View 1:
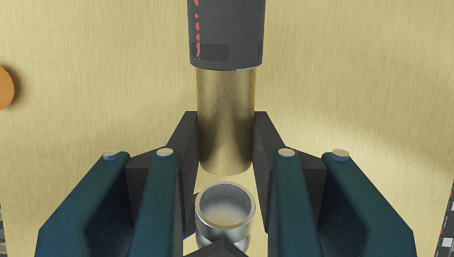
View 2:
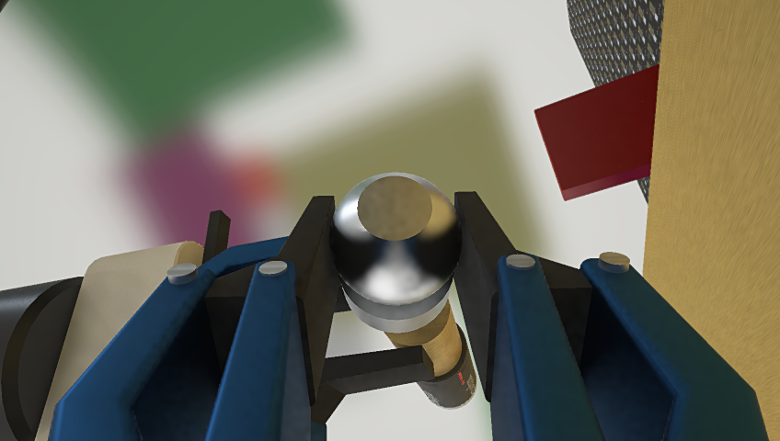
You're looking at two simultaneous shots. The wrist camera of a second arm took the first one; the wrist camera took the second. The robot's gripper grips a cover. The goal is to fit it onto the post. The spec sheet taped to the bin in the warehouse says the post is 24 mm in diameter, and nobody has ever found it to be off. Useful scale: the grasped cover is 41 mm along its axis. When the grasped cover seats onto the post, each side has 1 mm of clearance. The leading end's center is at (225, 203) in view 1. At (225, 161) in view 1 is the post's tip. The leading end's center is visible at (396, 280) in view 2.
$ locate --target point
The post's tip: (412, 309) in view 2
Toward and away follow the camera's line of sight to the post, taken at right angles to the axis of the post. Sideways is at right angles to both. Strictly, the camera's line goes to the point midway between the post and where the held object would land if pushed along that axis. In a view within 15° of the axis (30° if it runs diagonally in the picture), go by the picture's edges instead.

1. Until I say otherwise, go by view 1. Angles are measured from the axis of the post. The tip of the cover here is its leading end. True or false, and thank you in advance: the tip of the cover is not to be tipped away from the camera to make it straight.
False

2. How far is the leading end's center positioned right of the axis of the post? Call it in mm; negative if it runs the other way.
0

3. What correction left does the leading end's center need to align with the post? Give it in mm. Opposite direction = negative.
0

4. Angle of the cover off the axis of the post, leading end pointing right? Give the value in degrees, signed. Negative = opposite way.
2

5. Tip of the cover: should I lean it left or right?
Left.

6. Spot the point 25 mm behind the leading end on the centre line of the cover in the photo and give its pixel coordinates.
(223, 232)

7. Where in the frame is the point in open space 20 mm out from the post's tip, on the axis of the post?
(225, 196)

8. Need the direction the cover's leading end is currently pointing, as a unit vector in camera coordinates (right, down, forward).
[0.04, -0.81, -0.59]

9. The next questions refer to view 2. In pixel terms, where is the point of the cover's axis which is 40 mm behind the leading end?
(394, 208)

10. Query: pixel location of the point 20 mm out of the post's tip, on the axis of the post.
(401, 285)

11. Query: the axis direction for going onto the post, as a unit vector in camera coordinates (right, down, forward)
[0.22, 0.49, 0.84]

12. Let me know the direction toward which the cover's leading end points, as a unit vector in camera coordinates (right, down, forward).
[0.03, 0.48, 0.88]

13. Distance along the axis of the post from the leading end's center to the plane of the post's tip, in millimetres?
24 mm

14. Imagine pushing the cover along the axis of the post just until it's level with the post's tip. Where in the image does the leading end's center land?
(411, 309)

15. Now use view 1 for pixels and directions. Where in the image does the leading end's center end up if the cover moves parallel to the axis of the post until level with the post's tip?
(225, 161)

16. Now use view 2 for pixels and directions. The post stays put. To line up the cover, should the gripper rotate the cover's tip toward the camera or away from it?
Rotate the tip 6° toward the camera.

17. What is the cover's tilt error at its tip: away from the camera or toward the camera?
The tip is off by 6° away from the camera.
